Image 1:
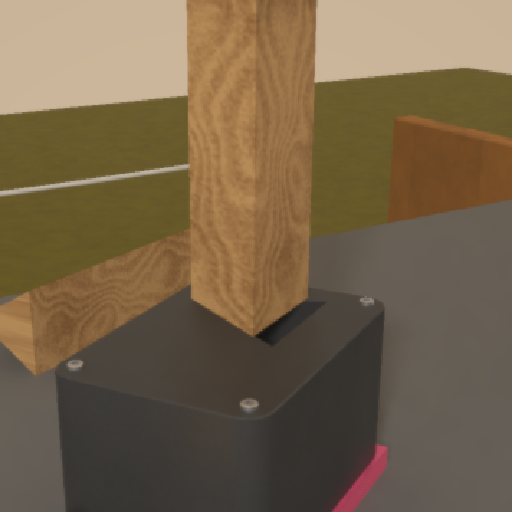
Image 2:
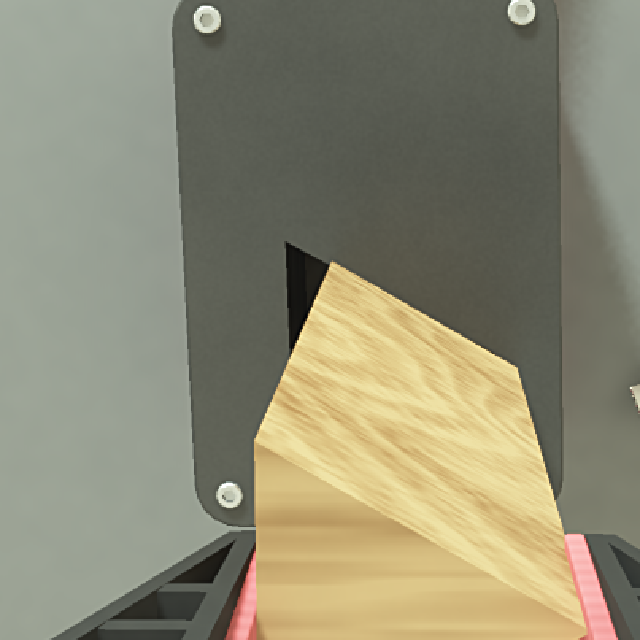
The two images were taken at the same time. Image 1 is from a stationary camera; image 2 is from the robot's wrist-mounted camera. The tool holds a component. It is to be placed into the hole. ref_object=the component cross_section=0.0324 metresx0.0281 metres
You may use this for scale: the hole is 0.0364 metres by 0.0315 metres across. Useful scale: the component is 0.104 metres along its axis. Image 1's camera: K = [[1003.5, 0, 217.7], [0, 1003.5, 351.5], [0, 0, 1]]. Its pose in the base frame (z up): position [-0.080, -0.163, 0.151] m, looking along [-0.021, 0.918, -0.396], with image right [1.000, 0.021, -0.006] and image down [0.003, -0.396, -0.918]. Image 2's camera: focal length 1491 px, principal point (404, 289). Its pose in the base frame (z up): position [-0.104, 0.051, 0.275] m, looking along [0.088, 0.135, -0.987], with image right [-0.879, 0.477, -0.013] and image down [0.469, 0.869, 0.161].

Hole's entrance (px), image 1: (265, 315)
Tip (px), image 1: (250, 310)
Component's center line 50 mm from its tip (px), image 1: (252, 123)
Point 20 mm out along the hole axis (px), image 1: (266, 243)
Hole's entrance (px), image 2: (358, 358)
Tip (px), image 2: (393, 366)
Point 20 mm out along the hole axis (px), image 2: (352, 387)
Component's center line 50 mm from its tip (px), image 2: (385, 456)
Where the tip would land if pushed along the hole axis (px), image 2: (393, 366)
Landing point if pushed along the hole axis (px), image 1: (250, 310)
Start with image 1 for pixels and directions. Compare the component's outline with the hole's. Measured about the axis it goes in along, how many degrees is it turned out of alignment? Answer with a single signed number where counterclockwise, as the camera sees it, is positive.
-2 degrees
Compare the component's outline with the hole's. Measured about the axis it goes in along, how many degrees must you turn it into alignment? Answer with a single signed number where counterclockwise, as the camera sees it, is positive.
+2 degrees
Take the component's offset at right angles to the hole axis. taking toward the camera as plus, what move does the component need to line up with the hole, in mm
+3.6 mm
